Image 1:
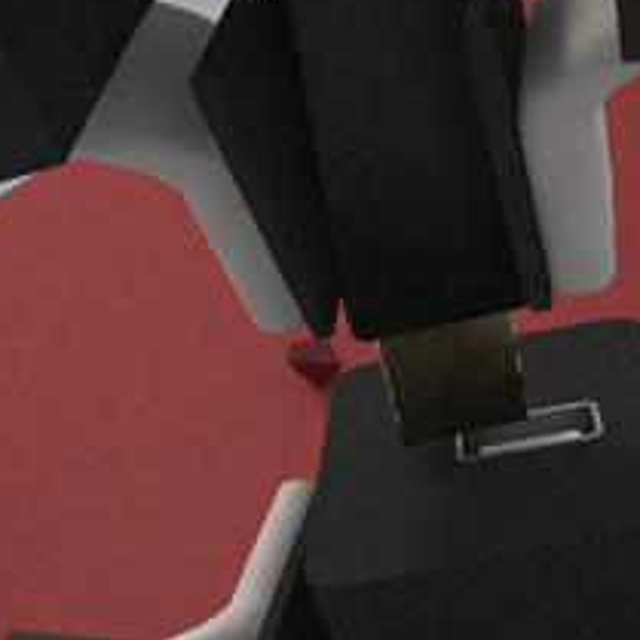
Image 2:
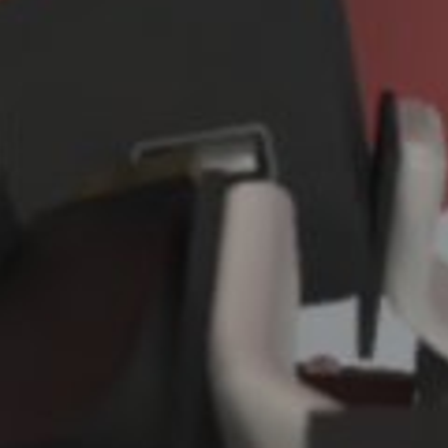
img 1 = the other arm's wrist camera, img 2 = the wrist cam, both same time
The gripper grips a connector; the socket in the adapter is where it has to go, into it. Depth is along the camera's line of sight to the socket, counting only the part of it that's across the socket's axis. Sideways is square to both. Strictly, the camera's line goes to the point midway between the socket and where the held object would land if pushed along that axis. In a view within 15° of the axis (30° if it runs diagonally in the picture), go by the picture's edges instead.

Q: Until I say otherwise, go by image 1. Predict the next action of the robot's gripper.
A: Roll the connector 5° clockwise, as seen from its rear end. Move the connector 5.7 mm to the right. Then push it straight in.
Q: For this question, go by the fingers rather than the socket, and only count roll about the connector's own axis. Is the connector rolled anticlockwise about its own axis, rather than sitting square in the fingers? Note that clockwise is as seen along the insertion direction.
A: yes
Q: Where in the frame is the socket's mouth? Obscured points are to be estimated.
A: x=527, y=430
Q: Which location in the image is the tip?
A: x=464, y=422
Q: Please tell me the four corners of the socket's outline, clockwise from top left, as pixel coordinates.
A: x=461, y=428, x=590, y=404, x=597, y=433, x=462, y=459
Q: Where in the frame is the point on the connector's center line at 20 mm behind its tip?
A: x=424, y=221
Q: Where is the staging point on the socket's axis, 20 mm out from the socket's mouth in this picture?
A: x=492, y=233
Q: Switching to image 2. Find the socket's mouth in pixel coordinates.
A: x=204, y=164
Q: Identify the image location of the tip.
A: x=145, y=180
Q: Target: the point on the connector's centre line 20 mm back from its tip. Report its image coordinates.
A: x=106, y=269
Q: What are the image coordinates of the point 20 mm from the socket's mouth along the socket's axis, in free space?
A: x=173, y=249
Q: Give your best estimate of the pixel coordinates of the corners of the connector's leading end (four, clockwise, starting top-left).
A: x=82, y=173, x=196, y=145, x=210, y=187, x=96, y=214
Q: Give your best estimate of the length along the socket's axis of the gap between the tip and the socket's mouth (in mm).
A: 2.2 mm
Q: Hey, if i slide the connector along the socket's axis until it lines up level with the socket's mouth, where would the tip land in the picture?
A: x=149, y=172
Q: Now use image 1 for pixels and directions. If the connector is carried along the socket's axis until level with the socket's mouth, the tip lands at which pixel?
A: x=468, y=441
